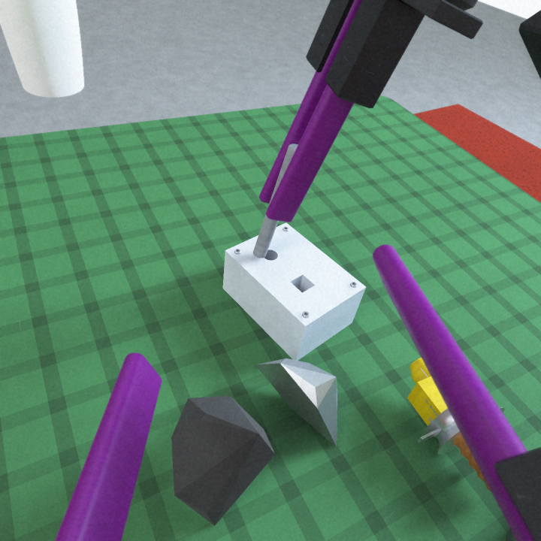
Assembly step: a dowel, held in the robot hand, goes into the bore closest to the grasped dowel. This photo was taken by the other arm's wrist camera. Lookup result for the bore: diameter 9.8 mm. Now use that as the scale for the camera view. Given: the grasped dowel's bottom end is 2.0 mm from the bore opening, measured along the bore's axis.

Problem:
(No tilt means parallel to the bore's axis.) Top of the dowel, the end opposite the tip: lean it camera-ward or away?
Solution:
Camera-ward
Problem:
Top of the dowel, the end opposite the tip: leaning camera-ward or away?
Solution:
Away
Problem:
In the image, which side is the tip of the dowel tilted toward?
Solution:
Left
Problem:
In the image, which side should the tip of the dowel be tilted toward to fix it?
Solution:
Right
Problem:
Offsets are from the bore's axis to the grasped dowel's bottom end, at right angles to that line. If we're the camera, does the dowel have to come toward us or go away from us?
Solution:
away from us
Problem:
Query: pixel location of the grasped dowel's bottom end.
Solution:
[259, 254]
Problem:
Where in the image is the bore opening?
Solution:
[270, 254]
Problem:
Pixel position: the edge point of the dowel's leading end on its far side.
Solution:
[259, 250]
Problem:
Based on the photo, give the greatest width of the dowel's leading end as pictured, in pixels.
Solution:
11 px
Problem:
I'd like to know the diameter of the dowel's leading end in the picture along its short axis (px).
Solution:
7 px
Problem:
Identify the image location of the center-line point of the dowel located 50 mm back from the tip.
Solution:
[282, 187]
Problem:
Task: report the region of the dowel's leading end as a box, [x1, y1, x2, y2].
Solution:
[253, 250, 264, 258]
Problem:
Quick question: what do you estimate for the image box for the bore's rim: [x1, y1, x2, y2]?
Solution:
[262, 249, 277, 260]
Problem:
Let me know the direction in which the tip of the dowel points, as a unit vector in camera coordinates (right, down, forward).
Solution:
[-0.28, 0.70, 0.65]
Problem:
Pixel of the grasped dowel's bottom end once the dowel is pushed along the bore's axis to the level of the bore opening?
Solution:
[258, 256]
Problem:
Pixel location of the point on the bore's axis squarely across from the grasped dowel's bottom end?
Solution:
[270, 252]
